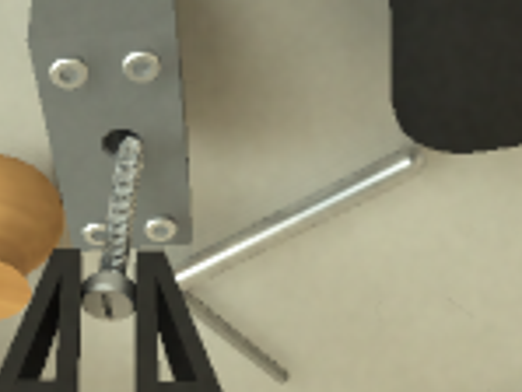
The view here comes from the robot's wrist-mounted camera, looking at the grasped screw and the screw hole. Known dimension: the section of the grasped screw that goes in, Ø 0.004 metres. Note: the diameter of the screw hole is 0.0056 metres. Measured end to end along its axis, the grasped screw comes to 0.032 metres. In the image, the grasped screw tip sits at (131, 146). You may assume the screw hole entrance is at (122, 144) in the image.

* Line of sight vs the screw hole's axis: 42°
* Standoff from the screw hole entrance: 0.3 mm
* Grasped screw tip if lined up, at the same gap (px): (122, 146)
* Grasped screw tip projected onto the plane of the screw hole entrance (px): (131, 144)
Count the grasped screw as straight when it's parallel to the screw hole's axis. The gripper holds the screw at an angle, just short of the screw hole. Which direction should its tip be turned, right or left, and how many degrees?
Left, 6 degrees
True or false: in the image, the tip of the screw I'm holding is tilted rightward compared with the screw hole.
True
